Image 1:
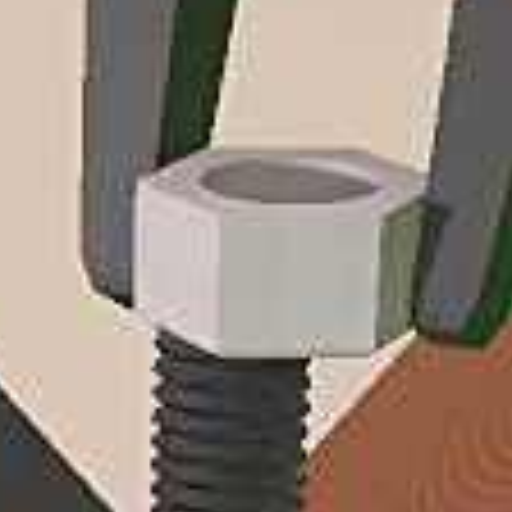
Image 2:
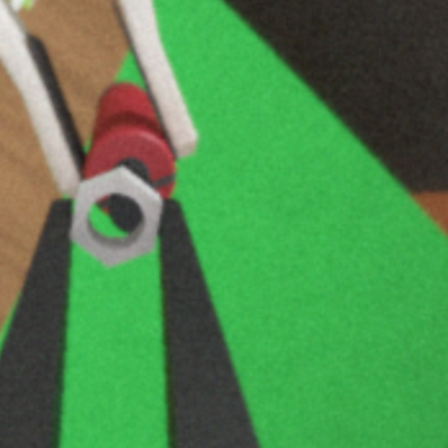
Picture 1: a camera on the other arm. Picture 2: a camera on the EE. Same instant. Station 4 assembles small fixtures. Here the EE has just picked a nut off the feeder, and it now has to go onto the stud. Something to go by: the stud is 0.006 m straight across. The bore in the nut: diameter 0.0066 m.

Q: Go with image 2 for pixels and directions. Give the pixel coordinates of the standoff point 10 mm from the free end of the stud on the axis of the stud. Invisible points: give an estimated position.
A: (134, 233)
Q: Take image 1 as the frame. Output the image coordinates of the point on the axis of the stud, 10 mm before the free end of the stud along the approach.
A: (242, 40)
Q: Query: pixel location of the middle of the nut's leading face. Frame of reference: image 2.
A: (115, 210)
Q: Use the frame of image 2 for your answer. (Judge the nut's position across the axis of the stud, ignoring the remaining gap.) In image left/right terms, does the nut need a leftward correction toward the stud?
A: No
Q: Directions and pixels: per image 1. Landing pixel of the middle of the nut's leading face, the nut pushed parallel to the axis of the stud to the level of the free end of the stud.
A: (285, 323)
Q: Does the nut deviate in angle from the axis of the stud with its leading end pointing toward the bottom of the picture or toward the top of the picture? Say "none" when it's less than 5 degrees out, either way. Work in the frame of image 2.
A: none
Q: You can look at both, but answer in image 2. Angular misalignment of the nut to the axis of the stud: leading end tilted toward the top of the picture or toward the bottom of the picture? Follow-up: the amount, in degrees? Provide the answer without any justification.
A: 0 degrees
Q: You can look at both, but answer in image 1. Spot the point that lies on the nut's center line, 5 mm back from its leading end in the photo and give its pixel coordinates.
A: (291, 183)
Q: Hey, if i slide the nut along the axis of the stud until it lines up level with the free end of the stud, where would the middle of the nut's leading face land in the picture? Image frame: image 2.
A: (115, 210)
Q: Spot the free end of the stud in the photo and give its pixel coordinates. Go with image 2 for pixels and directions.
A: (132, 211)
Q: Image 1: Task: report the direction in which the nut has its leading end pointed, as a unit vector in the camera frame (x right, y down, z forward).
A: [0.00, 0.87, 0.49]
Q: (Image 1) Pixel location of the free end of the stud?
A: (233, 316)
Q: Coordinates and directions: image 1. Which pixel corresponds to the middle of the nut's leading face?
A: (286, 319)
